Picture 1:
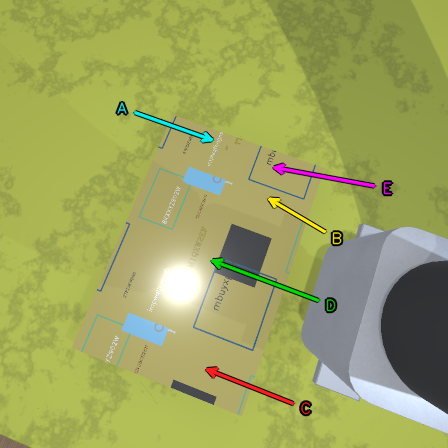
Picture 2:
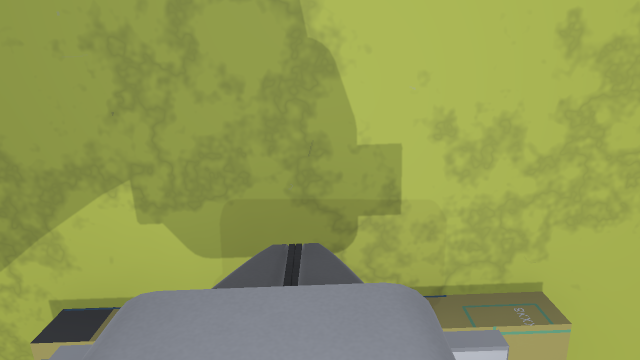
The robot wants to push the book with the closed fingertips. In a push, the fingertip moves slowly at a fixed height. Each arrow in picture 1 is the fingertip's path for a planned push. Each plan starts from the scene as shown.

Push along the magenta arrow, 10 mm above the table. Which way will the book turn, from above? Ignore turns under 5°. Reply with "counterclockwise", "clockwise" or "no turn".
counterclockwise

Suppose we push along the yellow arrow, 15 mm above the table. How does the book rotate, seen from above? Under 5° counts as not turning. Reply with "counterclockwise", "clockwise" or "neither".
counterclockwise
